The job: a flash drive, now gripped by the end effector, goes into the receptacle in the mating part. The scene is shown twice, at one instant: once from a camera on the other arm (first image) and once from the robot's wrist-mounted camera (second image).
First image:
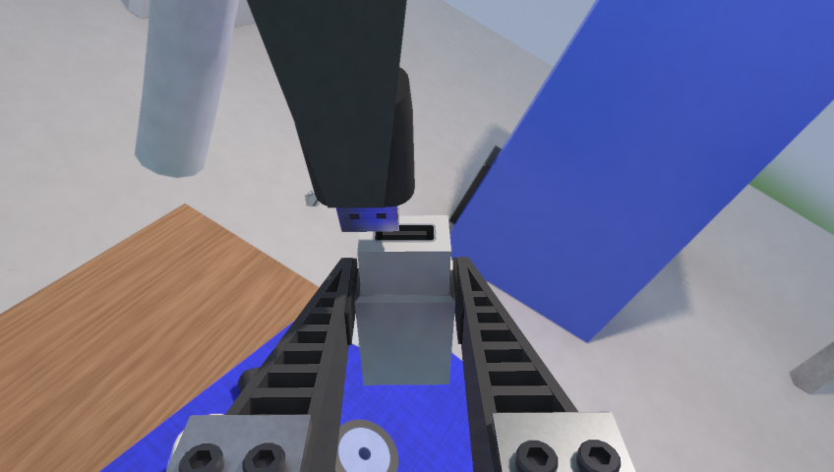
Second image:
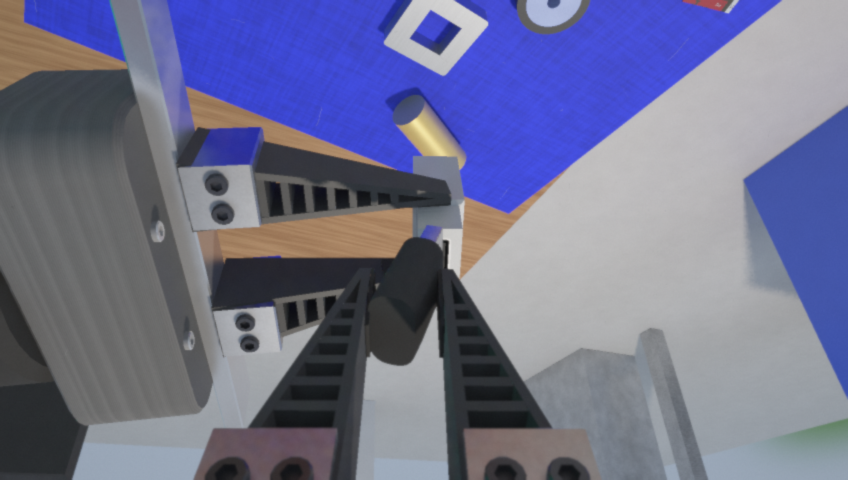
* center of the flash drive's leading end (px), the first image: [370, 223]
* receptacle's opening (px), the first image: [404, 232]
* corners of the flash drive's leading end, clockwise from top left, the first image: [342, 215], [399, 214], [399, 231], [341, 232]
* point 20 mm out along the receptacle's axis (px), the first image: [403, 152]
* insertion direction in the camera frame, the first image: [0.00, 0.76, 0.65]
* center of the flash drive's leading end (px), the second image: [434, 245]
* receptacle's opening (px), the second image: [439, 259]
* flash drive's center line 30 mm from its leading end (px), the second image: [400, 314]
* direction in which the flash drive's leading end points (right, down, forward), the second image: [0.26, -0.49, 0.83]
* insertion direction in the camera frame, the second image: [-0.01, -0.53, 0.85]
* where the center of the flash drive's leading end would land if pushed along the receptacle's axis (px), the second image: [433, 237]
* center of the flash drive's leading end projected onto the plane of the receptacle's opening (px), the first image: [371, 238]
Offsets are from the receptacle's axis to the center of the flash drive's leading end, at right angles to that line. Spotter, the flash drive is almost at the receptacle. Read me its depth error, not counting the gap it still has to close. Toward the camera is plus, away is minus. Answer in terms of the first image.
+1.3 mm
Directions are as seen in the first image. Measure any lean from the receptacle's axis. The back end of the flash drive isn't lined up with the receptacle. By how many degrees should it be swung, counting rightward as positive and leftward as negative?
+2°
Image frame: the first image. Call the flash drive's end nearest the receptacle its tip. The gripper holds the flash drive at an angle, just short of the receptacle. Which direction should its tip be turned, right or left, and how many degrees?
Left, 2 degrees
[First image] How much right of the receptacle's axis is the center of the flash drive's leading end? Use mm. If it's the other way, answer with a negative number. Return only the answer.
-7.1
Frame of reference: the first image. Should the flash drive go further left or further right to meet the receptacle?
right
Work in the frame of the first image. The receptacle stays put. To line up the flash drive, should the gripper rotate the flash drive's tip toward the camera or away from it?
Rotate the tip 16° toward the camera.
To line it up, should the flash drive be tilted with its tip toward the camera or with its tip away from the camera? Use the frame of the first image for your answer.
Tilt it 16° with its tip toward the camera.
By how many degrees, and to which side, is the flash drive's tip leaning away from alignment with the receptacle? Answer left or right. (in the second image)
16 degrees, right
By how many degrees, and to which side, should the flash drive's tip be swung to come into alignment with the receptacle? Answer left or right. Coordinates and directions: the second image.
16 degrees, left
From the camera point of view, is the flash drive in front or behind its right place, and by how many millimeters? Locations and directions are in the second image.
In front, 7.1 mm
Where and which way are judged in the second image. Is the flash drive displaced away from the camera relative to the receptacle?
No
